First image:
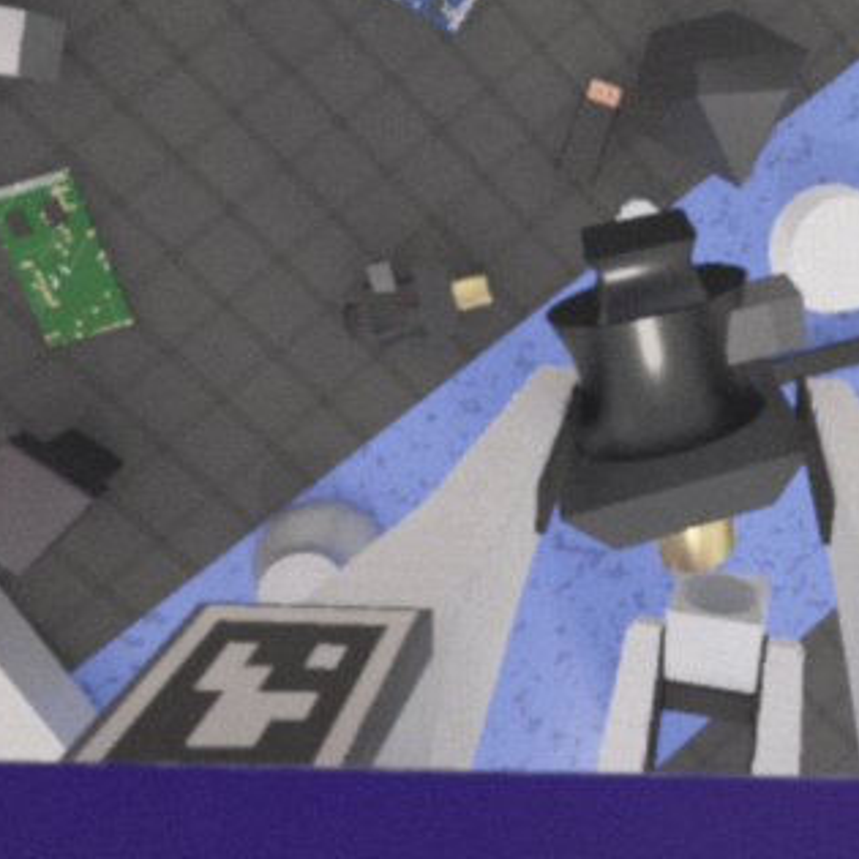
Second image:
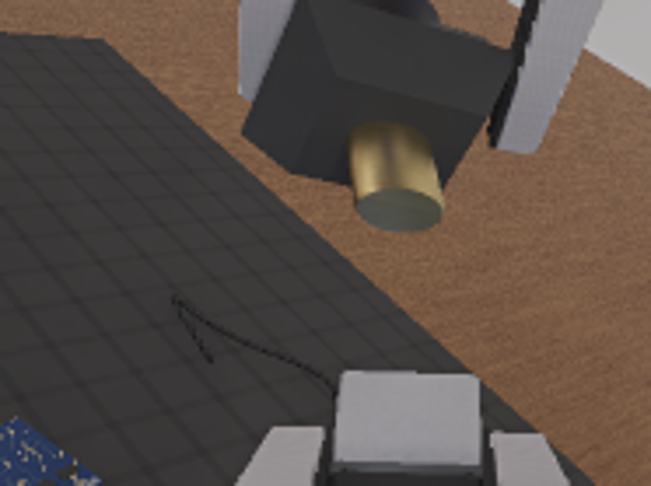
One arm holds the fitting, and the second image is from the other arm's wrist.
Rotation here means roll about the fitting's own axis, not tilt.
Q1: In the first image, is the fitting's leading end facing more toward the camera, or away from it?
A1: away
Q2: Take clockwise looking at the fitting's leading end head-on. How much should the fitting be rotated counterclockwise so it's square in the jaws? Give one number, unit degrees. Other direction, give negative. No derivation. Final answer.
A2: +13.0
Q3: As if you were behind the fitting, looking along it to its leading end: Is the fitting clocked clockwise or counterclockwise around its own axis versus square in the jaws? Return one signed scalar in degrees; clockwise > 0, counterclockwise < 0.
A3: -13.0
